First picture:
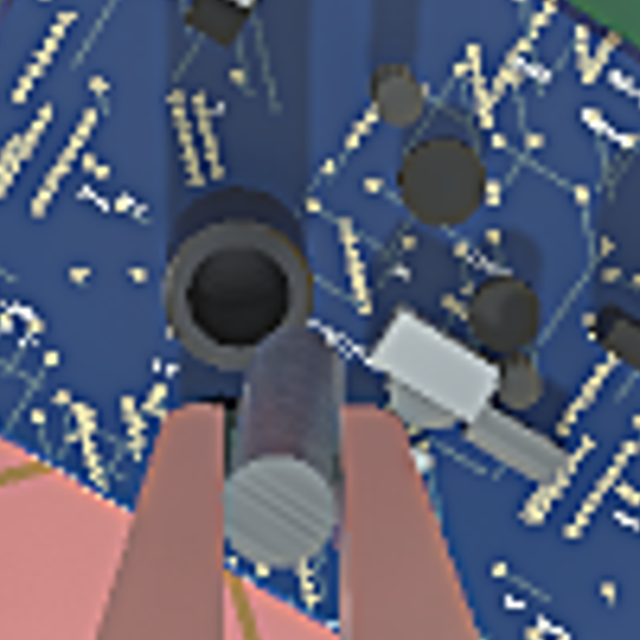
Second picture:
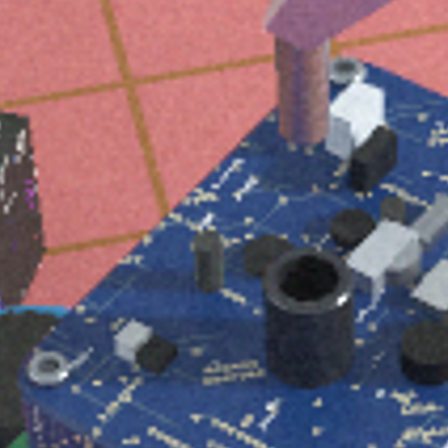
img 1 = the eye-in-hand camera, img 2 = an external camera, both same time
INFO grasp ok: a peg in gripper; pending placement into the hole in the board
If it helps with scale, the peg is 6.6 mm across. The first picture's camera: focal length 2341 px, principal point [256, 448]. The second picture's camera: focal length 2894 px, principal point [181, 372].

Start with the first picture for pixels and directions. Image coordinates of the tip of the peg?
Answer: [295, 373]

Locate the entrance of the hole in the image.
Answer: [238, 296]

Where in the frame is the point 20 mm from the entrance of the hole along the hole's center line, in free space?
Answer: [241, 359]

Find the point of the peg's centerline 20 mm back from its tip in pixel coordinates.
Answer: [284, 455]

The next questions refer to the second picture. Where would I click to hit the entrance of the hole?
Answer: [307, 278]

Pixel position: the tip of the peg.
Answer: [304, 125]

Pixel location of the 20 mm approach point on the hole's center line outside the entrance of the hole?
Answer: [305, 172]

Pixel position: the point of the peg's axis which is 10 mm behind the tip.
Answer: [302, 72]

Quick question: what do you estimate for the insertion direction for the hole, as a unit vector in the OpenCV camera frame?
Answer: [0.05, 0.65, 0.76]

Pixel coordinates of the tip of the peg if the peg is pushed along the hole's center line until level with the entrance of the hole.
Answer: [308, 258]

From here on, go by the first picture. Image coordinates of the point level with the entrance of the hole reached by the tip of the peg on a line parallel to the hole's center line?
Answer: [285, 294]

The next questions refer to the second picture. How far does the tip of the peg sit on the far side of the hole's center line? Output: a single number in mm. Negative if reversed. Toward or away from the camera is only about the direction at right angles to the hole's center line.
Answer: 4
